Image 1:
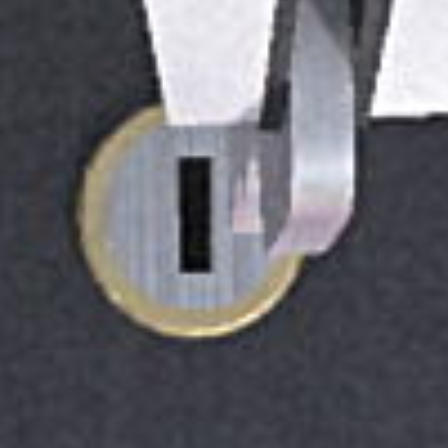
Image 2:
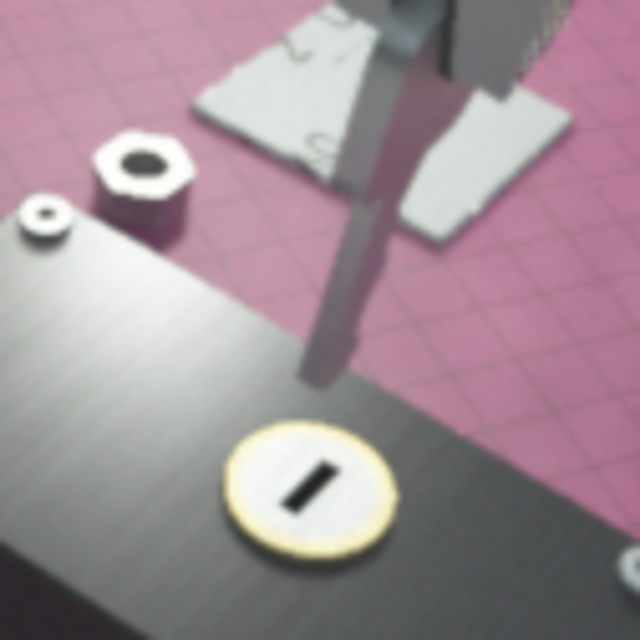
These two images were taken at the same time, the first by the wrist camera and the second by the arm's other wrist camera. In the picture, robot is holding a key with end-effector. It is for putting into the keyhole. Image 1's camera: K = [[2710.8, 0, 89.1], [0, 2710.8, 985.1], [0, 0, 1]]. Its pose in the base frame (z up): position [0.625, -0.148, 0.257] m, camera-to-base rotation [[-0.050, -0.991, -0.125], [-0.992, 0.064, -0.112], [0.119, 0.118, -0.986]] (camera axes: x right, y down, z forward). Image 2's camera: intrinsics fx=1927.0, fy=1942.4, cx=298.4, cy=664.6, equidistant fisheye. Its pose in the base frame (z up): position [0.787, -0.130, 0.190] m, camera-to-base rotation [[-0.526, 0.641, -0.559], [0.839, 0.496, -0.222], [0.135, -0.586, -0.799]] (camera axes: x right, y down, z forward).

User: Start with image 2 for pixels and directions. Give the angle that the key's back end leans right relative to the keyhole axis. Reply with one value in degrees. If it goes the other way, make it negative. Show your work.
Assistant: Tip at (322, 379)
30 mm back along its center line: (395, 164)
If it were straight, that would be at (370, 148)
The difference has a component of 28.2 px right
At about 11.1 px/mm, that's 28.2 / 11.1 = 2.5 mm
Its back end leans asin(2.5 / 30) = 5° that way, so its tip points left
Final answer: +5
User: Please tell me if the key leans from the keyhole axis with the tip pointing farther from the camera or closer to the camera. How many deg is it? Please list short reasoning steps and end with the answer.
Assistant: If it were straight, the key would be seen about 45° from end-on
It's seen about 43° from end-on
Its back end leans 45 - 43 = 2° closer to the camera, so its tip points farther from the camera
Final answer: Farther, 2°
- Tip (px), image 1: (243, 178)
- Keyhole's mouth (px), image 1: (195, 215)
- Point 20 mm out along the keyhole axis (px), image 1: (238, 171)
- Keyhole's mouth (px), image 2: (310, 487)
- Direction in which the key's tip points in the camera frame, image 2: [-0.21, 0.53, 0.82]
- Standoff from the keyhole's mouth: 15.9 mm
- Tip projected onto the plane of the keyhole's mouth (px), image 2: (301, 482)
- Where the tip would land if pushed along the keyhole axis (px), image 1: (209, 213)
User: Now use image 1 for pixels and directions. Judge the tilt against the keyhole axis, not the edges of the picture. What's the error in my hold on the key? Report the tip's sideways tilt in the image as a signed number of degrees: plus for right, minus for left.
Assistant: 5°
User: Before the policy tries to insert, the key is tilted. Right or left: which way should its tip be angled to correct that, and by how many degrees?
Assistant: Left, 5 degrees
